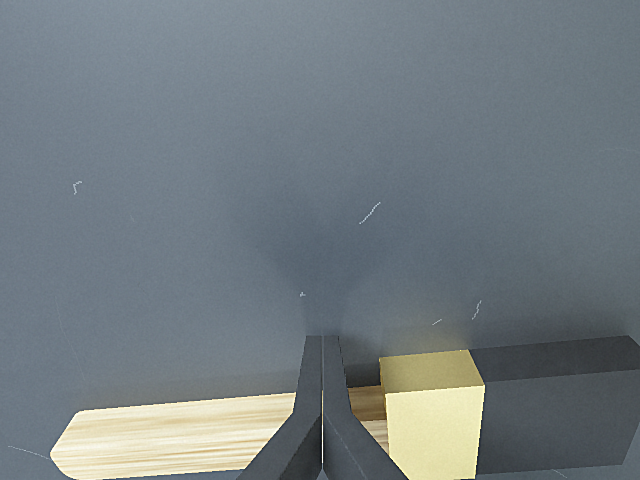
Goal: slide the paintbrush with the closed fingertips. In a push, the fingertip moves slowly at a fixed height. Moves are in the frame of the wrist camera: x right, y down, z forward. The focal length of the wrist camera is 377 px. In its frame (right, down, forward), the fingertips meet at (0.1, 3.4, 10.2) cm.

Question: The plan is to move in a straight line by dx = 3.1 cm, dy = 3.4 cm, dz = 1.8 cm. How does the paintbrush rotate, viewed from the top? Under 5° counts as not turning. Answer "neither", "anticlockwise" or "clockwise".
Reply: neither
